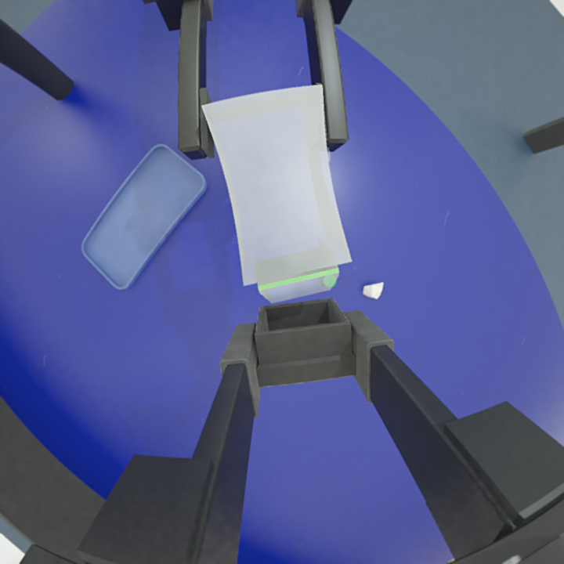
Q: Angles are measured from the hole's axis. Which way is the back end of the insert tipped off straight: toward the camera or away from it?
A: The back end is tipped toward the camera.

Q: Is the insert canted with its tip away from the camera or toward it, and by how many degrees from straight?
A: Tip away from the camera, 10.0°

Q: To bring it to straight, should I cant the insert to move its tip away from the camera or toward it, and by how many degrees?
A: Tip toward the camera, 10.0°

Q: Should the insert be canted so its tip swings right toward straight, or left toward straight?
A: Left

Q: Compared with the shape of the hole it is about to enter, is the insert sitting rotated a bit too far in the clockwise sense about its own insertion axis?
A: No

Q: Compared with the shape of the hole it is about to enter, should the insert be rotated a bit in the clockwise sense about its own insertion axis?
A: Yes
